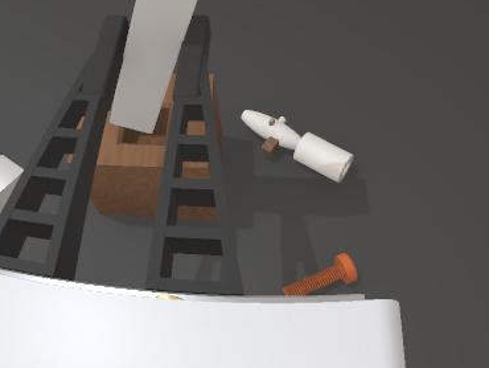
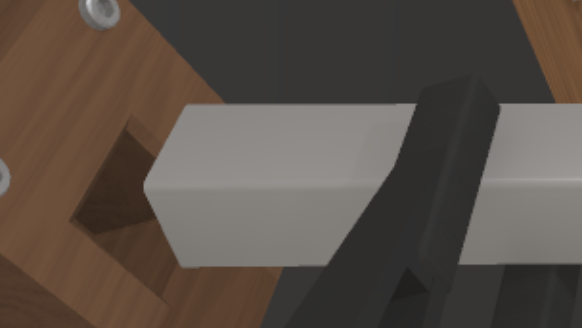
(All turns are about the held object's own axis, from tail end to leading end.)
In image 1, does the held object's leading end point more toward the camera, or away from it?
away
